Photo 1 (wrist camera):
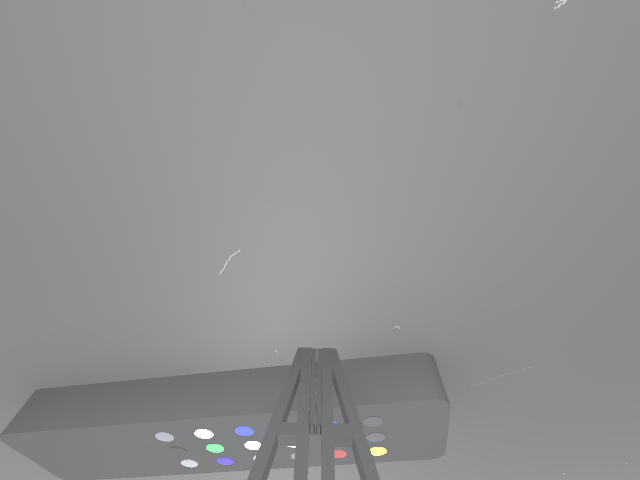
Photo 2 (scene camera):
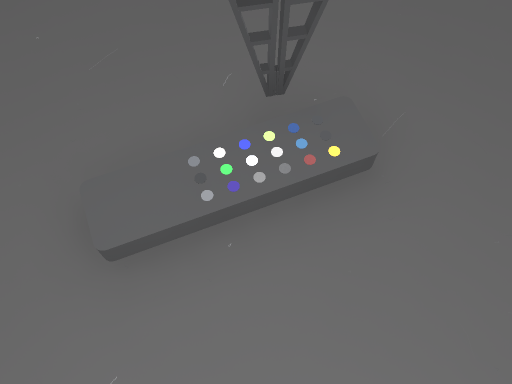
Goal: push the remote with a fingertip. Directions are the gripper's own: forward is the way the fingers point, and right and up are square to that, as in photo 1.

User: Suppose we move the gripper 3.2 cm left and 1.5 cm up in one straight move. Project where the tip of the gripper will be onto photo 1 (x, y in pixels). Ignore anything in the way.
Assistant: (210, 319)

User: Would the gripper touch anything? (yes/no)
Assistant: no

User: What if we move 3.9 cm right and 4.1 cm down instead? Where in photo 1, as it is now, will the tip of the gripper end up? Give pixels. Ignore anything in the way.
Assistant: (413, 420)

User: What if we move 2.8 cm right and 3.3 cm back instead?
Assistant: (432, 474)

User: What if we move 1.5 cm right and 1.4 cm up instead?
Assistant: (367, 324)
